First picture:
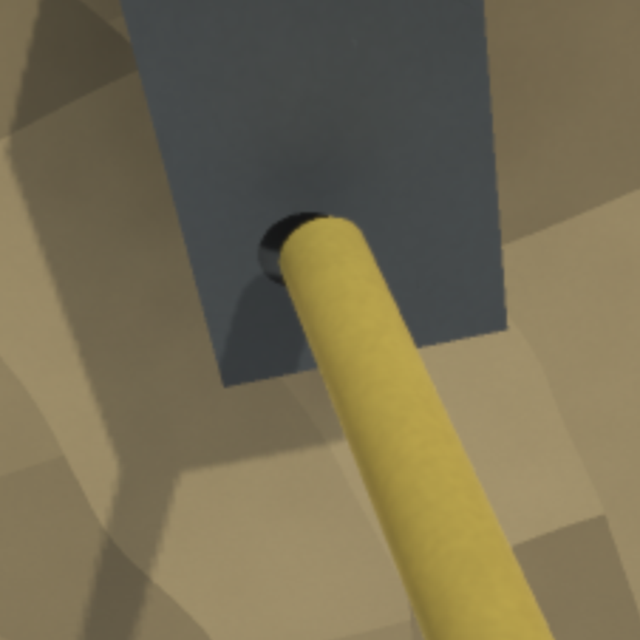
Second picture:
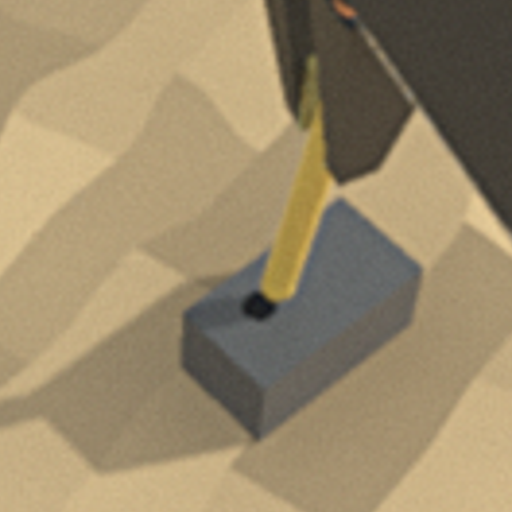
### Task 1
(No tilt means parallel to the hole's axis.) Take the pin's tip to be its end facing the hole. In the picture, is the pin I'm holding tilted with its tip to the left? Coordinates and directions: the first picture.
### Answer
Yes
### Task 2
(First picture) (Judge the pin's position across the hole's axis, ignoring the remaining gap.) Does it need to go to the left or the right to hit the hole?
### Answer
left
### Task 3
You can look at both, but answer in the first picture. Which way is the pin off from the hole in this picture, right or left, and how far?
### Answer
Right, 1.3 mm
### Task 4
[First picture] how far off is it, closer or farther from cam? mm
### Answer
closer, 3.4 mm
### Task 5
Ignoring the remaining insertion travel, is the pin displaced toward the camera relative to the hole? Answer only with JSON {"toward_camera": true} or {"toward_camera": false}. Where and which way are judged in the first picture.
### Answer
{"toward_camera": true}
